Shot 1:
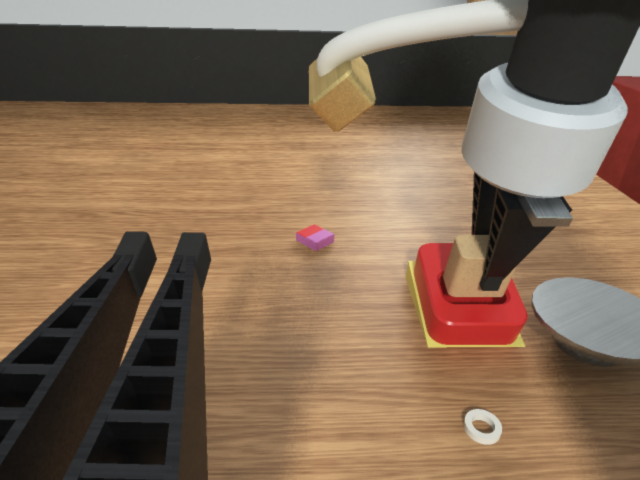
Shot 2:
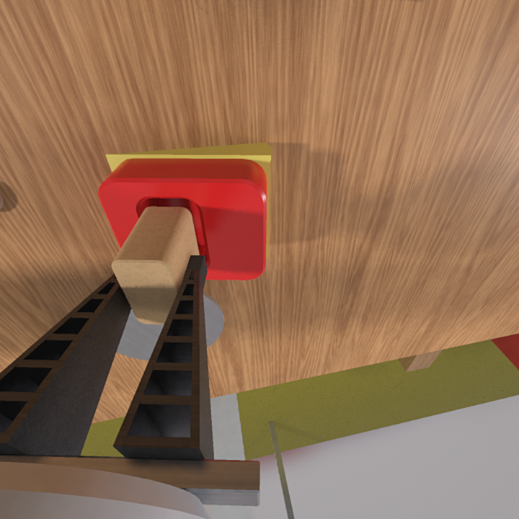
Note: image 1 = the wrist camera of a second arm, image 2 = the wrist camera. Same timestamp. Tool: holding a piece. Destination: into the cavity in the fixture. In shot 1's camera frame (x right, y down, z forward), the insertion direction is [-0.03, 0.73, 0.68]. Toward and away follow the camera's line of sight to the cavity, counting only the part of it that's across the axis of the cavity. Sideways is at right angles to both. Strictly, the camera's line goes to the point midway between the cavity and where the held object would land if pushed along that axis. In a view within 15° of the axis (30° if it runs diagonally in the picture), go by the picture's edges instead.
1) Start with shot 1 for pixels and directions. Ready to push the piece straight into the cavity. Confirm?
Yes. It's lined up and straight, so push it straight in.
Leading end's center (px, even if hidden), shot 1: (472, 285)
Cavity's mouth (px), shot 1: (473, 287)
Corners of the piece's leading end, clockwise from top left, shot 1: (442, 274), (494, 274), (504, 296), (449, 296)
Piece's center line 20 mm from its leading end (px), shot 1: (480, 264)
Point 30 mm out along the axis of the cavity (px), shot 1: (485, 255)
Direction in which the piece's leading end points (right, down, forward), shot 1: [-0.03, 0.73, 0.68]
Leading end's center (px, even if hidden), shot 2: (174, 239)
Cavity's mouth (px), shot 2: (175, 238)
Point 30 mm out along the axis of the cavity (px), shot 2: (158, 283)
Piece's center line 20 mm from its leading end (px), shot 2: (163, 268)
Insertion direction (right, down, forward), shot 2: [0.02, -0.67, 0.74]
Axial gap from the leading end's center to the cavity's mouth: 1.8 mm
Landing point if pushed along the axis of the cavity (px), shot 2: (175, 237)
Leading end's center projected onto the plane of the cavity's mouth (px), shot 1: (472, 287)
